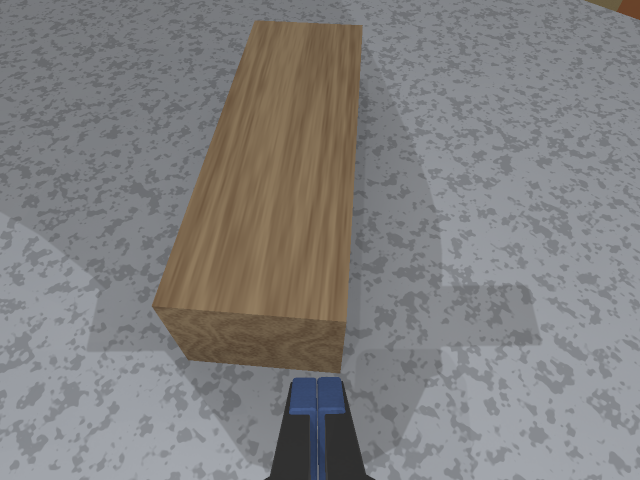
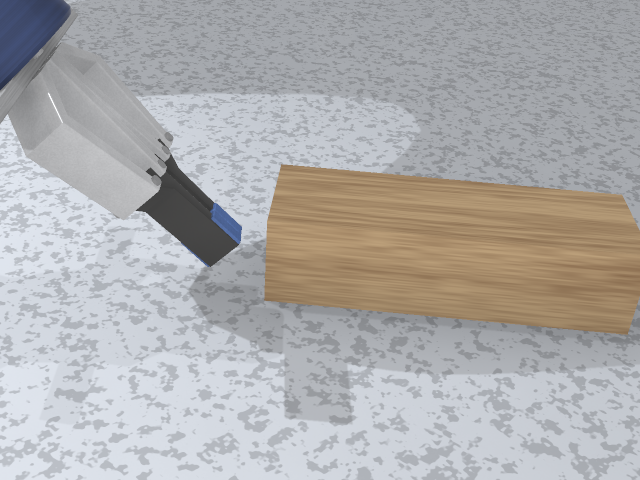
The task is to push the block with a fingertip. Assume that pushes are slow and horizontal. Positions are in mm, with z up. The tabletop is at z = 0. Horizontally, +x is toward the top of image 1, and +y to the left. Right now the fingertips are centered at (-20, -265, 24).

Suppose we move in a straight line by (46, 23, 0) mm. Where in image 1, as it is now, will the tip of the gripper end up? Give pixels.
(255, 279)

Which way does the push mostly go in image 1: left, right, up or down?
up

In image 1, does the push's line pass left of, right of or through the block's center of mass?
Left of it

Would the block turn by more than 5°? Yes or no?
Yes

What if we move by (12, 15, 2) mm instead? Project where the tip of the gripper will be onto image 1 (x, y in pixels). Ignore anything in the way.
(271, 368)

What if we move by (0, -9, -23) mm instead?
(344, 427)

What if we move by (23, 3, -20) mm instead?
(310, 361)

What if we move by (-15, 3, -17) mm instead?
(306, 475)

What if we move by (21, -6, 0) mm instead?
(336, 342)

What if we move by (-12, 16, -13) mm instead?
(266, 461)

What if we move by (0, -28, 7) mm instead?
(412, 402)

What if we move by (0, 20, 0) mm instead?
(250, 409)
